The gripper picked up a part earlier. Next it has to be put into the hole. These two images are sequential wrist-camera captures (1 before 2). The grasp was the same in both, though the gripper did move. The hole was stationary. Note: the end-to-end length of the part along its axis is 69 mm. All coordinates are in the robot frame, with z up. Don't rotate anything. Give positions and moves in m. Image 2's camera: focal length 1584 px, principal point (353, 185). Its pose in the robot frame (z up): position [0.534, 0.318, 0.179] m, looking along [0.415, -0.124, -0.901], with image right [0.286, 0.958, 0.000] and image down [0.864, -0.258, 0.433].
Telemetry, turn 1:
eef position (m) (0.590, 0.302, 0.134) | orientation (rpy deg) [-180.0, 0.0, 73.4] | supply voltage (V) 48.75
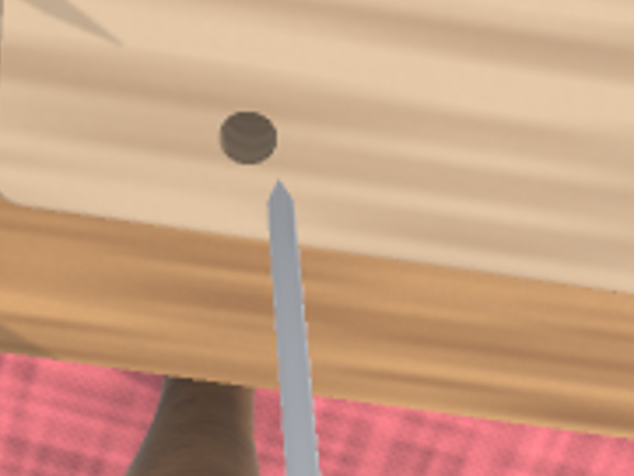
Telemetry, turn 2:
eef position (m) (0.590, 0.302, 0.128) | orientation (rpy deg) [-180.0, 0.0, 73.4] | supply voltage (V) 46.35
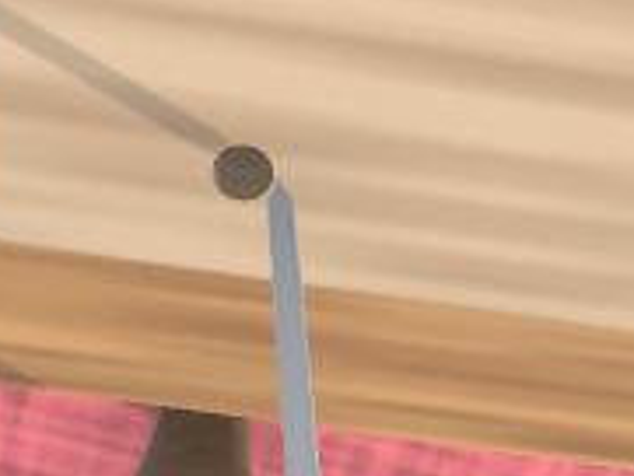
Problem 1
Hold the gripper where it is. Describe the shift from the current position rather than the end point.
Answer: (0.000, 0.000, 0.000)

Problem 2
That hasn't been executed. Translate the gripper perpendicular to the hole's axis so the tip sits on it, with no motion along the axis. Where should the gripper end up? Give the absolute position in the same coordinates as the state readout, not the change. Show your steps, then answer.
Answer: Now at (0.590, 0.302, 0.128)
Move by (-0.001, -0.002, 0.000)
x: 0.590 - 0.001 = 0.589
y: 0.302 - 0.002 = 0.300
z: 0.128 + 0.000 = 0.128
So: (0.589, 0.300, 0.128)

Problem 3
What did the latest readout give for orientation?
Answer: [-180.0, 0.0, 73.4]
